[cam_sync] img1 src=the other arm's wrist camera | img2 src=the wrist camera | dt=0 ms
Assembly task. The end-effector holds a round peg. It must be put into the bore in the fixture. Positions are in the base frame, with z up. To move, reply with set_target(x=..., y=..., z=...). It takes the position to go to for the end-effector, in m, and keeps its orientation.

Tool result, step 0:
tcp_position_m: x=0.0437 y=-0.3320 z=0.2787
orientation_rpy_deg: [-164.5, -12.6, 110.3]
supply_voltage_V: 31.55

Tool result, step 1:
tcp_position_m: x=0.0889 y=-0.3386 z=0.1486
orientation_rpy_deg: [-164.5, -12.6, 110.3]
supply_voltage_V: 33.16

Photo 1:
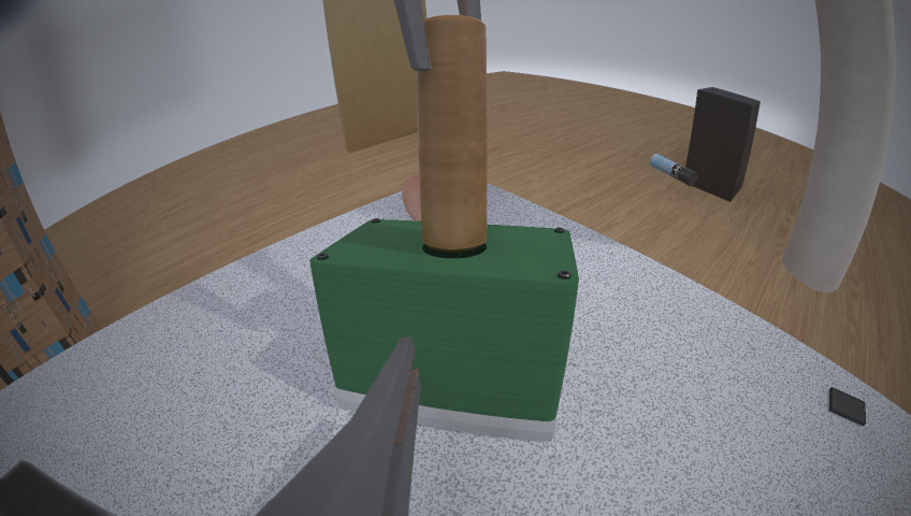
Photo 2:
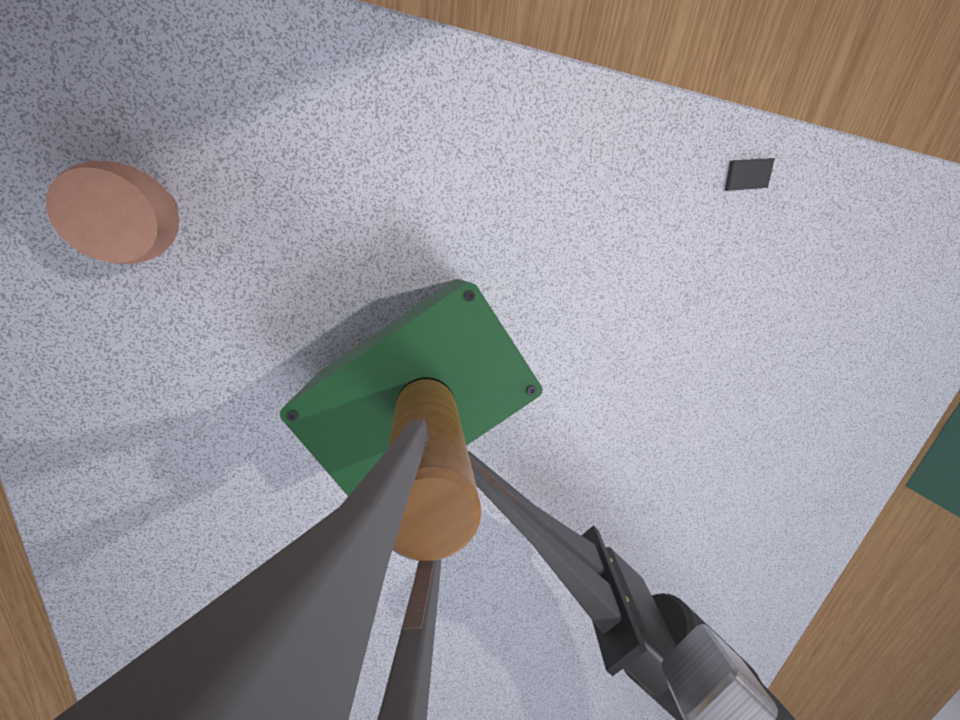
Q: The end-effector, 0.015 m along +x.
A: set_target(x=0.1039, y=-0.3386, z=0.1486)

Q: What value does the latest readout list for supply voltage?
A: 33.16 V
